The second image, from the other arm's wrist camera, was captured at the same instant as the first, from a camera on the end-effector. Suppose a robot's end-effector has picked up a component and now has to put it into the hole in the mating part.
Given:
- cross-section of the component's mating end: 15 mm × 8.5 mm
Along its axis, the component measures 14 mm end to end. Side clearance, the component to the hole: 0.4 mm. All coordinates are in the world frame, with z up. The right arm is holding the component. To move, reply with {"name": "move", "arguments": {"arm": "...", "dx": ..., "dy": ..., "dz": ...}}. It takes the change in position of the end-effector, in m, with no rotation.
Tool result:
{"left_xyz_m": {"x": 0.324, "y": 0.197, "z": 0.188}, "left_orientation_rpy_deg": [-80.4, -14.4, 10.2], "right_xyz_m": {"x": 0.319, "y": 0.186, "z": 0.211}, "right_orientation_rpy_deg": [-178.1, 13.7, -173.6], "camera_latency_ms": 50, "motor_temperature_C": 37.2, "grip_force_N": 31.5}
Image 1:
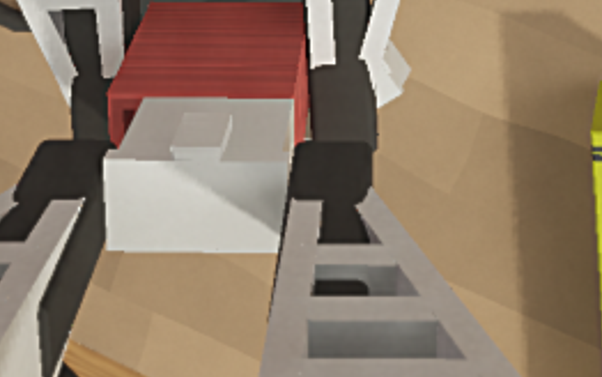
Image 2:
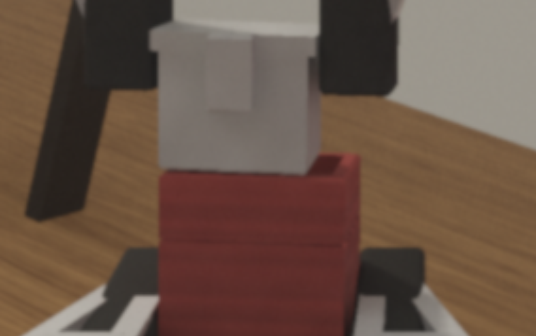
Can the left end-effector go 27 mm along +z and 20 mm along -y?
{"name": "move", "arguments": {"arm": "left", "dx": 0.000, "dy": -0.020, "dz": 0.027}}
